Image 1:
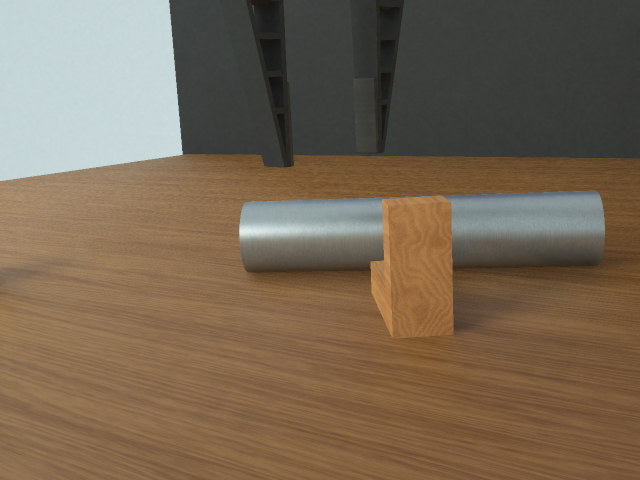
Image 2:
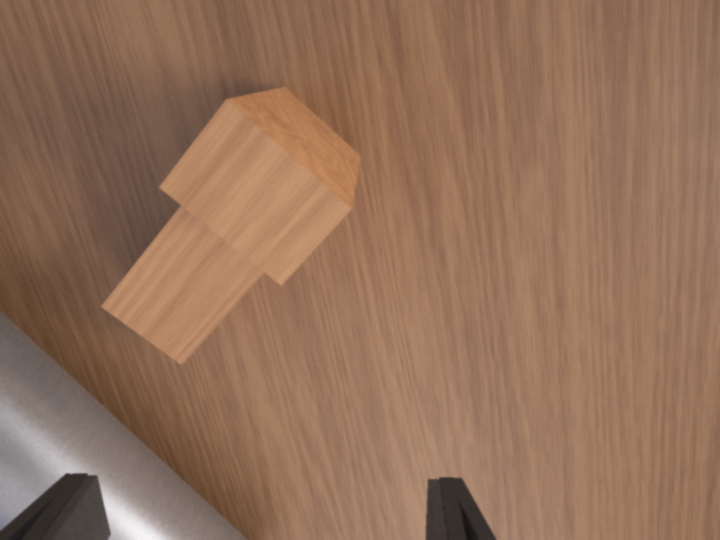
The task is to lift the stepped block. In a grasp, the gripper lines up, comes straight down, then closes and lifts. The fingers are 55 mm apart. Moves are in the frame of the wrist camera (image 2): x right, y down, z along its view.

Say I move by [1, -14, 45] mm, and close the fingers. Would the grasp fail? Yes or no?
Yes

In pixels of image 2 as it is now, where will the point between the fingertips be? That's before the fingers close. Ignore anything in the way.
[300, 373]

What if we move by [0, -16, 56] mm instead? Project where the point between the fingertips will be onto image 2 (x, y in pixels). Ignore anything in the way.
[300, 357]
